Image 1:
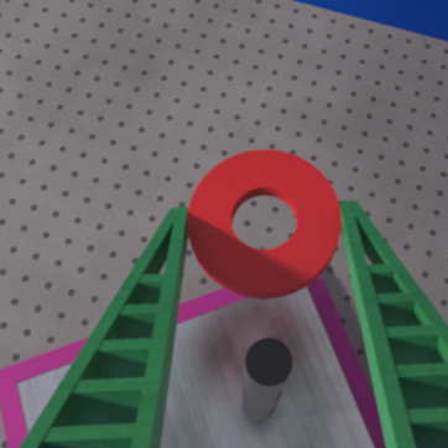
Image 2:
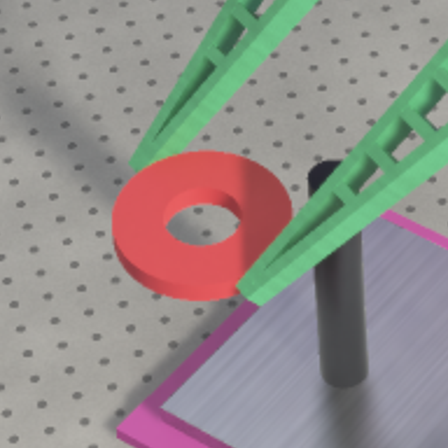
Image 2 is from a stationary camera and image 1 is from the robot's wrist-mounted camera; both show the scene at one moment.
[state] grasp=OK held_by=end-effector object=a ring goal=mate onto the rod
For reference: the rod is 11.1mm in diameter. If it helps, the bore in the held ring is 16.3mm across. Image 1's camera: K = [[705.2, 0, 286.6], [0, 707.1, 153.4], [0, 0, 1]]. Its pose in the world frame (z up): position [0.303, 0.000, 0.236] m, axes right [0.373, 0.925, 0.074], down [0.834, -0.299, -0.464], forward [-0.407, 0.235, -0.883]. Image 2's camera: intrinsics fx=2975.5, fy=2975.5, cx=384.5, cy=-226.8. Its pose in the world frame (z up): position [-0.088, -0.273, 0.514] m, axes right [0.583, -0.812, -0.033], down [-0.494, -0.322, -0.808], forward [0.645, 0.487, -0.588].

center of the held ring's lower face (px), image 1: [264, 225]
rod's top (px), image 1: [269, 361]
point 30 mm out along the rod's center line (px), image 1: [277, 330]
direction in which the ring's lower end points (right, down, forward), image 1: [-0.01, 0.46, 0.89]
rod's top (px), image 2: [333, 177]
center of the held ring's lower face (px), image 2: [203, 232]
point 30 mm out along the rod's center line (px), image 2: [326, 72]
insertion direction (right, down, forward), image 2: [0.03, 0.81, 0.59]
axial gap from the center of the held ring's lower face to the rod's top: 3 mm
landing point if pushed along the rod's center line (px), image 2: [204, 243]
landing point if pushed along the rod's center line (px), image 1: [264, 229]

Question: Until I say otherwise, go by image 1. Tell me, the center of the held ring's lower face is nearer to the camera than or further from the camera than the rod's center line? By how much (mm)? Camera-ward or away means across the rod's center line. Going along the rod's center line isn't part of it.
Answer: 32 mm further

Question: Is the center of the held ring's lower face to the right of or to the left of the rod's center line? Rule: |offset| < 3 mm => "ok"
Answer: left

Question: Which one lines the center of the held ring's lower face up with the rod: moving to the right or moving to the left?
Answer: right

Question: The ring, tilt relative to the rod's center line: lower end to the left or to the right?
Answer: right

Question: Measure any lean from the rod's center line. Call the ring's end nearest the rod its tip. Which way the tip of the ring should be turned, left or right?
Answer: It should be turned to the left.
